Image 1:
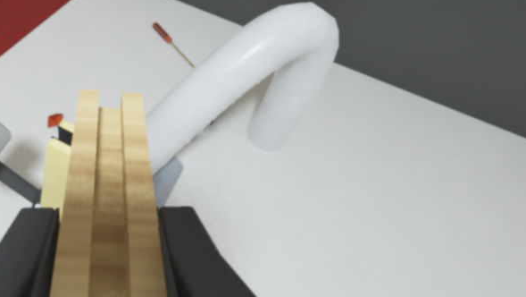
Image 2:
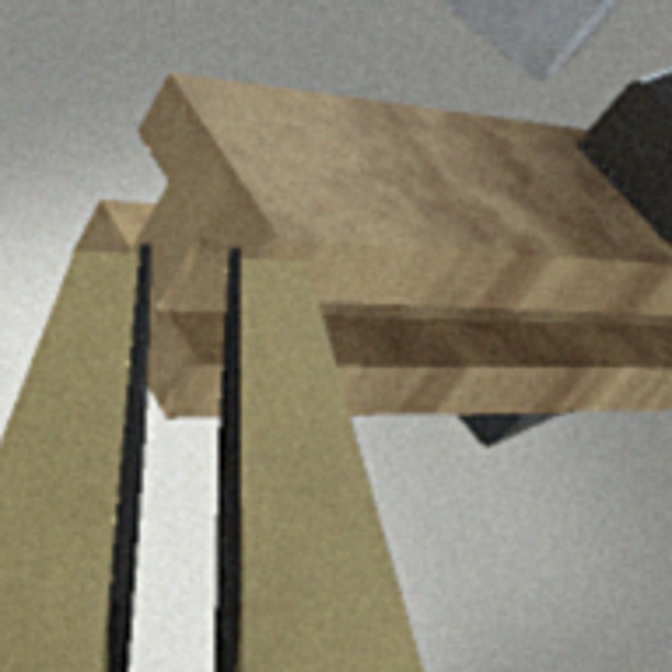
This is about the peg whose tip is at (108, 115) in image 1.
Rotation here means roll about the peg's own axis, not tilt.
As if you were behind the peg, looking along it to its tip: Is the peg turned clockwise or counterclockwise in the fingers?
Clockwise

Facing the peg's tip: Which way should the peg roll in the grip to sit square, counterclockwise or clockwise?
Clockwise

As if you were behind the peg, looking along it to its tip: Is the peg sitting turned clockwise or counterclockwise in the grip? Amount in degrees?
5.7 deg clockwise
